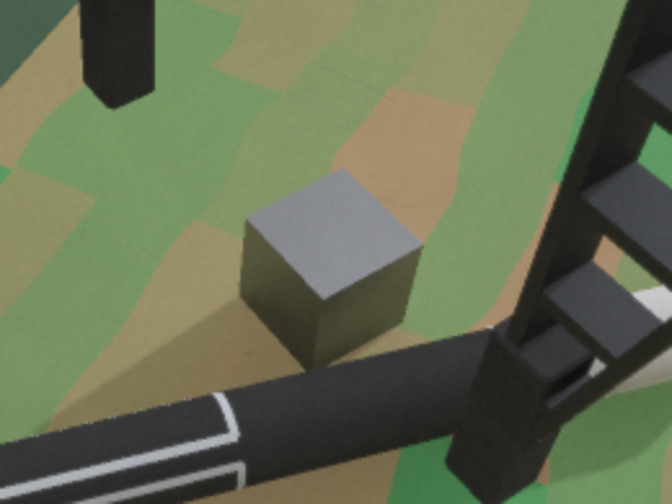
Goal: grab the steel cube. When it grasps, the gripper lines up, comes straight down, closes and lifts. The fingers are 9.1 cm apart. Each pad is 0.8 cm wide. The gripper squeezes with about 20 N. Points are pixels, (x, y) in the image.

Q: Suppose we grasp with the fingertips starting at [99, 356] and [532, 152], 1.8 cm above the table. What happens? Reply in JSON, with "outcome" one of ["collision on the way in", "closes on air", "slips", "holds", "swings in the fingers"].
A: {"outcome": "holds"}
